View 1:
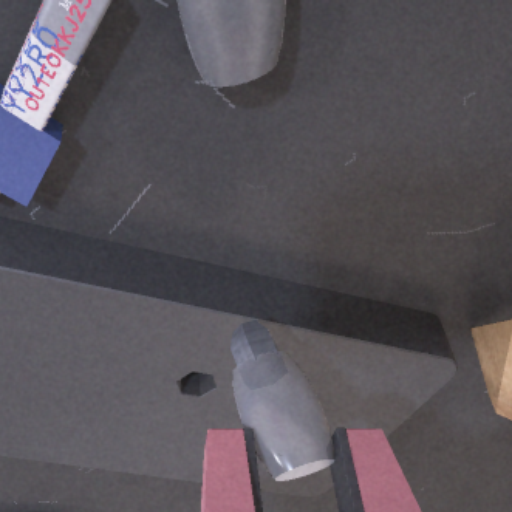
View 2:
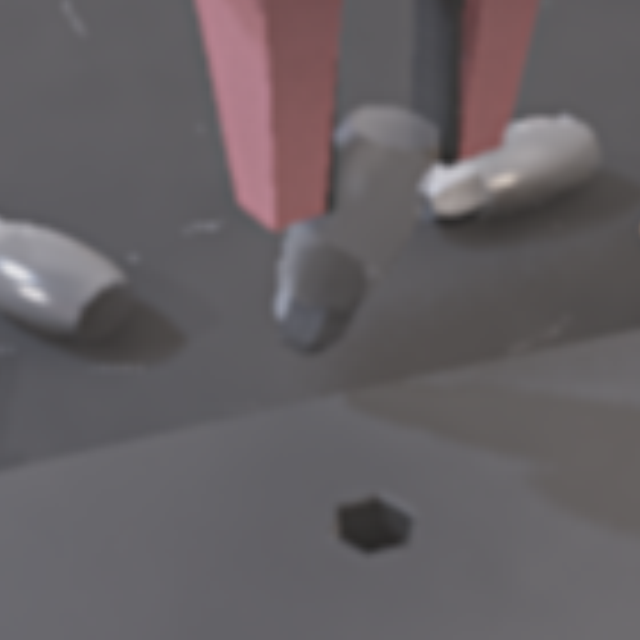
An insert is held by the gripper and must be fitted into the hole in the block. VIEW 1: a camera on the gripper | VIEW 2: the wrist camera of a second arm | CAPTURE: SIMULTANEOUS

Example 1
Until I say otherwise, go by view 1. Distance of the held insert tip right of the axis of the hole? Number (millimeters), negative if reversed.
+11.3
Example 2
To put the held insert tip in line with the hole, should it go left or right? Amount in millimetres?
Left, 11.3 mm
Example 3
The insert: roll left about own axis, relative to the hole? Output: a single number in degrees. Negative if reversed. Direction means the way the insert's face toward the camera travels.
+15
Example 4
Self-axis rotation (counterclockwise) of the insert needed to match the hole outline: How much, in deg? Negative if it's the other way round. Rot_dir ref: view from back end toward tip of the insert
-15
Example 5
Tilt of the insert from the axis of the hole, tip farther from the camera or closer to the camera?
Closer
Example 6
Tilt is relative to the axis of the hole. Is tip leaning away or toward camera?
toward
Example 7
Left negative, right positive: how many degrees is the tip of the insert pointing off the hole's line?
-14°
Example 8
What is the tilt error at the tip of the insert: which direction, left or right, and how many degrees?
Left, 14°
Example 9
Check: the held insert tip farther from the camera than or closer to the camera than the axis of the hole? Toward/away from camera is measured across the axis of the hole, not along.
Closer
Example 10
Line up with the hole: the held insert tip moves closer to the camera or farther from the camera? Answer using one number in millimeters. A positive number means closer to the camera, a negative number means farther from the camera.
-22.8
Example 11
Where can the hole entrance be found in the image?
(196, 385)
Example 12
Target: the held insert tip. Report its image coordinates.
(246, 328)
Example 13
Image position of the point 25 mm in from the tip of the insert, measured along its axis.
(294, 446)
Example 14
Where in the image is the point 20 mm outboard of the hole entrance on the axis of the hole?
(201, 457)
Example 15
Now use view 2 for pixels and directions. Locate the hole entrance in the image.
(373, 523)
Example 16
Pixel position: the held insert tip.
(299, 340)
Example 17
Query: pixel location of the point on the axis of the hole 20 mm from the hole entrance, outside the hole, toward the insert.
(378, 373)
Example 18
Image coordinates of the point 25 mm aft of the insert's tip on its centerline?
(379, 163)
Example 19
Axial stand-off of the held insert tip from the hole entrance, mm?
6.3 mm
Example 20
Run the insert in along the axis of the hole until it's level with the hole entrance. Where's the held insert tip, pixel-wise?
(300, 384)
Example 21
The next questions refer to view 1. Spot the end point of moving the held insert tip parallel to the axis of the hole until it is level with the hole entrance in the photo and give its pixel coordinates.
(243, 305)
